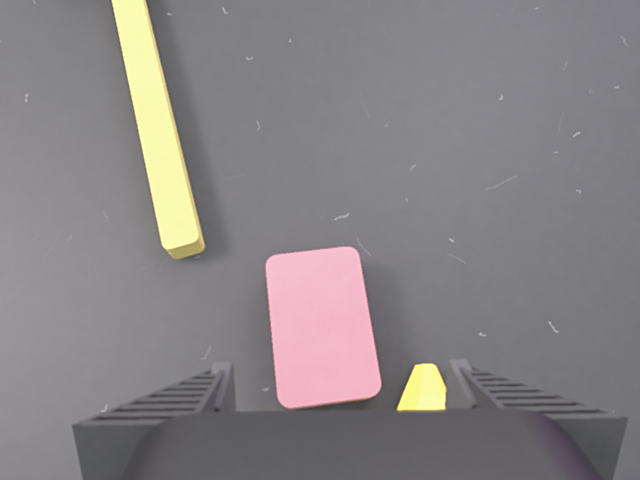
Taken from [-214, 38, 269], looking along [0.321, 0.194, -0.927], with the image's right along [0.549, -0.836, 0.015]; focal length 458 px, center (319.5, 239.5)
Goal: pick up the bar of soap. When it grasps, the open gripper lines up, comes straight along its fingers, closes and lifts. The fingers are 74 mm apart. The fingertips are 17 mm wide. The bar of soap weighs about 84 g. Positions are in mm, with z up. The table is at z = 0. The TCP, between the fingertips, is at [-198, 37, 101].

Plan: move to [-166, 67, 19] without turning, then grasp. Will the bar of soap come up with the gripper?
Yes.

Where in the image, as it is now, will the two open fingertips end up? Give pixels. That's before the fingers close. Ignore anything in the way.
[249, 316] and [383, 315]
